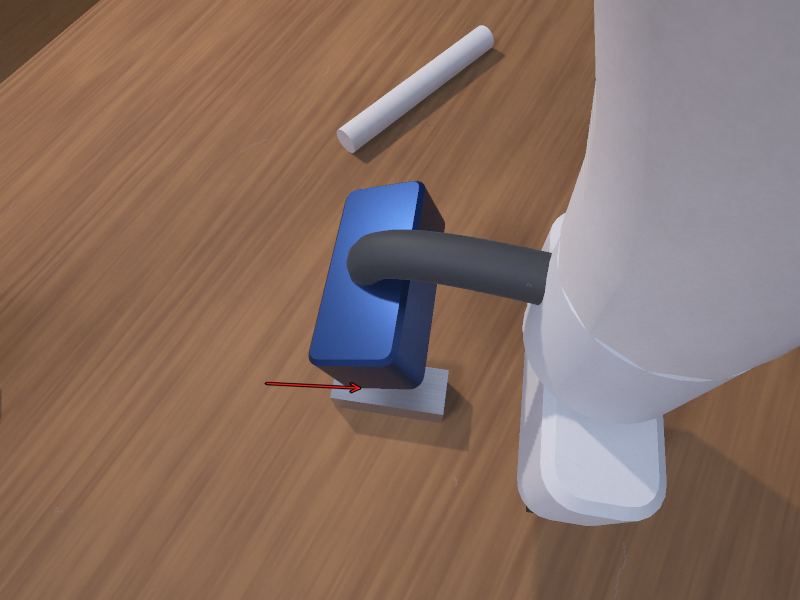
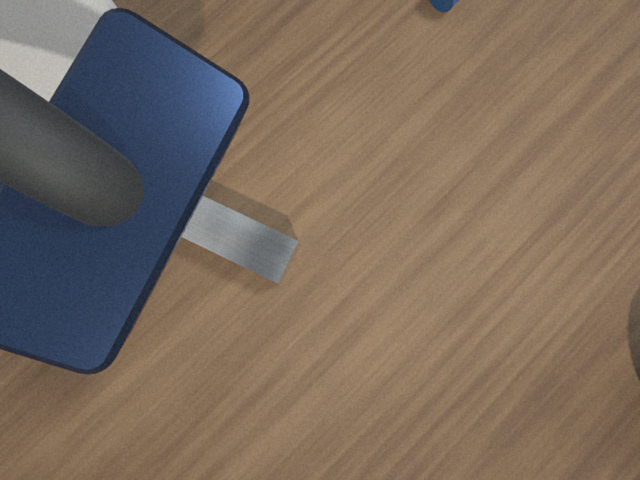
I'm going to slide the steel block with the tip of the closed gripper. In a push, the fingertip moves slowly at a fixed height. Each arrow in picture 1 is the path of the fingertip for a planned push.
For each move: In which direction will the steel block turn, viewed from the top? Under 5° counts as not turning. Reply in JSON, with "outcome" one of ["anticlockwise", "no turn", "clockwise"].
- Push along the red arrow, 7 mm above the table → {"outcome": "no turn"}
